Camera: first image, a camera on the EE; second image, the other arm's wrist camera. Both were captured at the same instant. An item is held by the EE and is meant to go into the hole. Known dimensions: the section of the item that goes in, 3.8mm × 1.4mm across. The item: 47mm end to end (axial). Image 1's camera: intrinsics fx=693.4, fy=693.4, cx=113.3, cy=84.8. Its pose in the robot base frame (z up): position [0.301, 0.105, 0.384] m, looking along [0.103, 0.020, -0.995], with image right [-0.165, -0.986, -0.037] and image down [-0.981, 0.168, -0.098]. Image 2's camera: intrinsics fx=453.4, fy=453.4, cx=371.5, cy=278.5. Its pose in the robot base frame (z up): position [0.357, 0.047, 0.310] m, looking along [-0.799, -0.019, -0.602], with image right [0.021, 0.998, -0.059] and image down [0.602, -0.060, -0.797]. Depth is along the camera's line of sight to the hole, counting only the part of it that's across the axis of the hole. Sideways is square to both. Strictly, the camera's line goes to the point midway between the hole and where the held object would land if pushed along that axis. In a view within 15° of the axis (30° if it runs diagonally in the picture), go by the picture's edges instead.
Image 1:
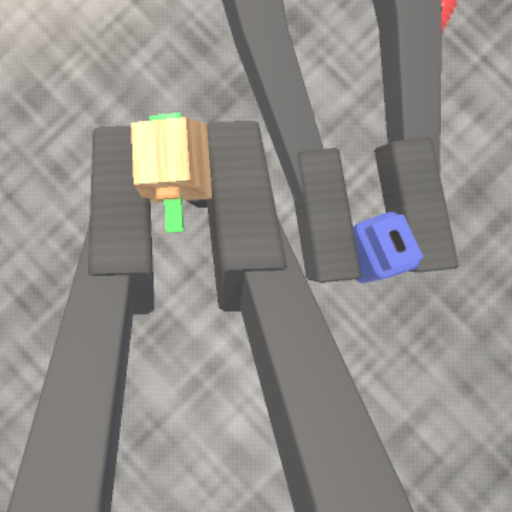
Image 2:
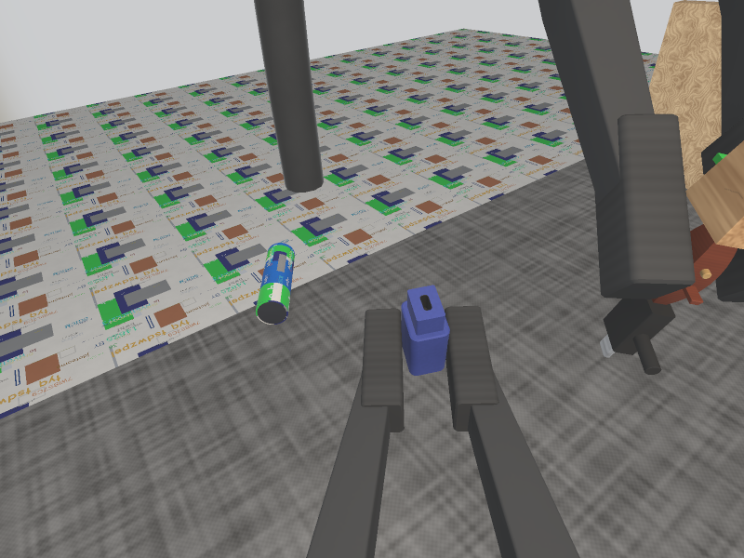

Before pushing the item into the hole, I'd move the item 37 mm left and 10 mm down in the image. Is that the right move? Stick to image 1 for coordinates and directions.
No. That move goes the wrong way. Swing the item's tail end 12 deg right and 3 deg up in the image, pivoting on its leading end. Turn it 17 deg counterclockwise, as seen from its tail end. Move the item 37 mm right and 10 mm down in the image. Then slide it straight in.
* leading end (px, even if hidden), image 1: [209, 189]
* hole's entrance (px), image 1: [397, 241]
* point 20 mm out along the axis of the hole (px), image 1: [433, 227]
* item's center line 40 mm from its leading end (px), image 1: [170, 158]
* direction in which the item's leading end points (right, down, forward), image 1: [0.28, 0.26, 0.92]
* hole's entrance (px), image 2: [426, 302]
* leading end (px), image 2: [604, 349]
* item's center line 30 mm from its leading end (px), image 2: [707, 247]
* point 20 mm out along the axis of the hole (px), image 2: [430, 243]
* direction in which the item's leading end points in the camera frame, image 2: [-0.16, 0.65, 0.74]
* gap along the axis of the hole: 2 mm
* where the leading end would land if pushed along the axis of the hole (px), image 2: [601, 354]
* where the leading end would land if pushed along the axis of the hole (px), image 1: [209, 191]
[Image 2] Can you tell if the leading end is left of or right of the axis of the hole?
right
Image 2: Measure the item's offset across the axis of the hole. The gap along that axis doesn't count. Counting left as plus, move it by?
38 mm
